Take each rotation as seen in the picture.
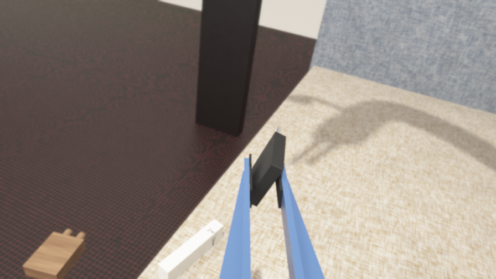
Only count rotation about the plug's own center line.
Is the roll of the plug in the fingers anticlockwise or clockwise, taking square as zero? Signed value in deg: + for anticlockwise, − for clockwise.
-24

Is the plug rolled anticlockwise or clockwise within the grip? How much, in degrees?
24° clockwise
